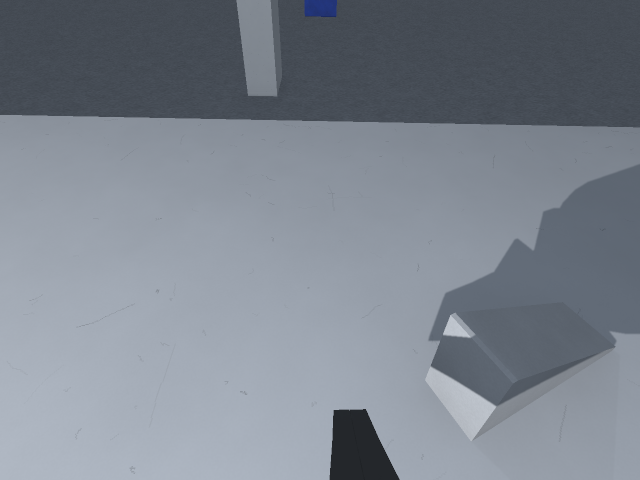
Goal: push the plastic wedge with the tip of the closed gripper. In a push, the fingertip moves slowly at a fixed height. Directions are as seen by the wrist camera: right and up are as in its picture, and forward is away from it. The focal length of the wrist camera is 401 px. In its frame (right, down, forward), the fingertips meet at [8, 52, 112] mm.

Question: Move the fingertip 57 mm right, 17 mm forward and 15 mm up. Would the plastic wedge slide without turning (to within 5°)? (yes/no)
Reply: no

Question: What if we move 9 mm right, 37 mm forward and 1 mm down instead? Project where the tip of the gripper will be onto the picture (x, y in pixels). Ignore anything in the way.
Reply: [366, 384]
